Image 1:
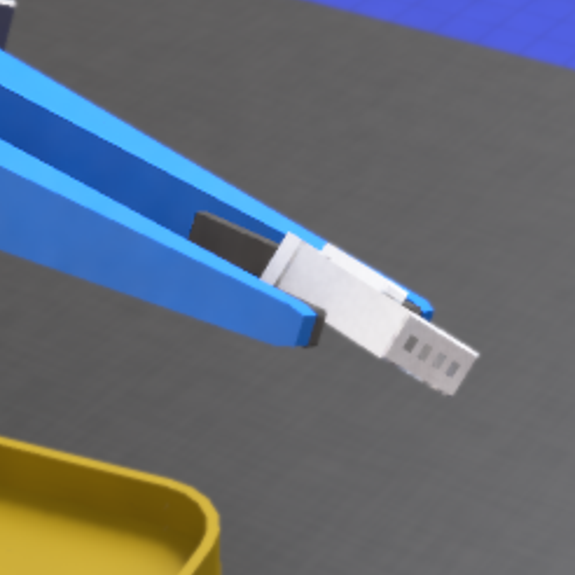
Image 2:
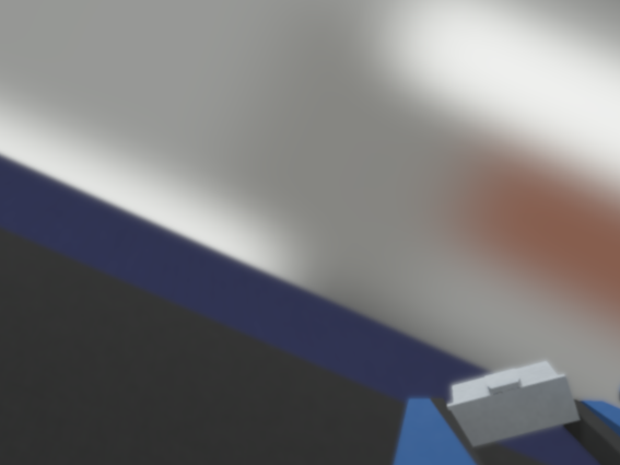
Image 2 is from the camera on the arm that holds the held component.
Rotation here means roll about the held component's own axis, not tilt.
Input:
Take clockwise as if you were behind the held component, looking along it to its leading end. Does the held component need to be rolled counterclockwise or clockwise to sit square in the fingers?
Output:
Clockwise
